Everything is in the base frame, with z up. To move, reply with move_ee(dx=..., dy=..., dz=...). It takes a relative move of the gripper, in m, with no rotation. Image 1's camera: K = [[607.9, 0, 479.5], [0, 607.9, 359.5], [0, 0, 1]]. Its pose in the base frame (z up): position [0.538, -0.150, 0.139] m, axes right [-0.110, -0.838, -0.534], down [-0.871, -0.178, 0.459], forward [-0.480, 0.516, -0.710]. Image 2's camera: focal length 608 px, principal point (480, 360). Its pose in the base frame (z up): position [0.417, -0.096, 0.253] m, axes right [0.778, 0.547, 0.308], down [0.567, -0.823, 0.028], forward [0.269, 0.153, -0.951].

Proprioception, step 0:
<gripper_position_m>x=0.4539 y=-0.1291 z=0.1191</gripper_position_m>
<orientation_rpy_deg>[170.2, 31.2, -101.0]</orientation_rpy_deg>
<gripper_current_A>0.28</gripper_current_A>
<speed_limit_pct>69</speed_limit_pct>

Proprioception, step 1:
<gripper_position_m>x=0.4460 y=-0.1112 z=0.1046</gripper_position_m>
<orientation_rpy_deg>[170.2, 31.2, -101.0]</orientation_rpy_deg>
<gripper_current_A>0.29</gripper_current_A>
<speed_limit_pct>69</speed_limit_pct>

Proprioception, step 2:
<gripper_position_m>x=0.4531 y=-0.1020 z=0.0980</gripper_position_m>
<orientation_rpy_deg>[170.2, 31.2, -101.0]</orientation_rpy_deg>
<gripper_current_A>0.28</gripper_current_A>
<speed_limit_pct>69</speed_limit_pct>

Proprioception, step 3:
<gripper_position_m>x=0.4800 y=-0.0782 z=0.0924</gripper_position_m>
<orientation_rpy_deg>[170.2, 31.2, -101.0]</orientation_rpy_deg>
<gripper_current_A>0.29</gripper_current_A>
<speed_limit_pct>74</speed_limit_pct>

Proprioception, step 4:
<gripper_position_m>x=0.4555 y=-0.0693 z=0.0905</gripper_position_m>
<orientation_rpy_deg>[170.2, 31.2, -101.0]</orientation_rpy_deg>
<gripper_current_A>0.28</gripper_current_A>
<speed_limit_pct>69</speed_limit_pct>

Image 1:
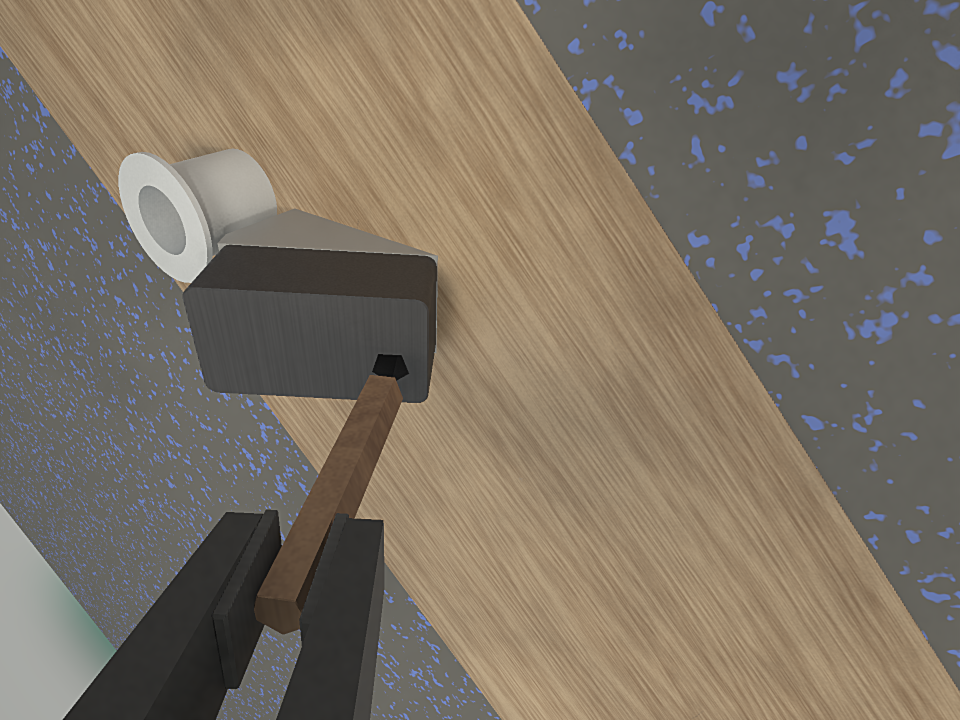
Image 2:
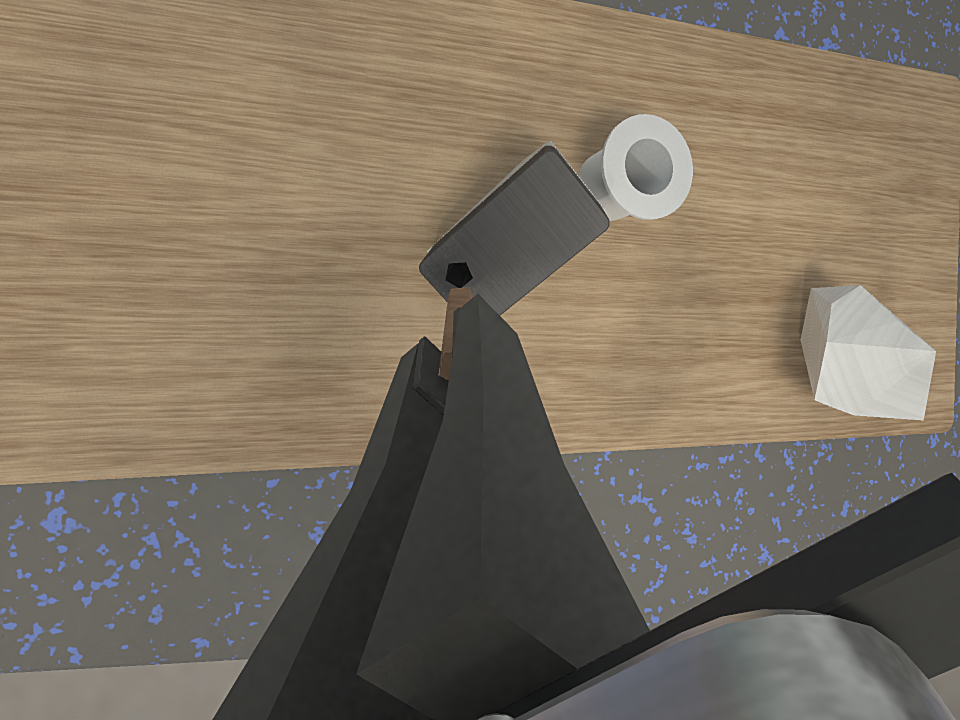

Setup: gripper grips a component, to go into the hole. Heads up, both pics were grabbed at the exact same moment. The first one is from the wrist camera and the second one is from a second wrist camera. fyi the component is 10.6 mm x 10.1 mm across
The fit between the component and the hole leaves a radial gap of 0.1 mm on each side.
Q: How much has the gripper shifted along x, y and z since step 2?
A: x=0.0024 y=0.0327 z=-0.0075
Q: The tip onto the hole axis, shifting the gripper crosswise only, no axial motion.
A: move_ee(dx=-0.0052, dy=0.0017, dz=0.0004)
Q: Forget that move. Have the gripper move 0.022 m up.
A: move_ee(dx=0.0000, dy=0.0000, dz=0.0220)
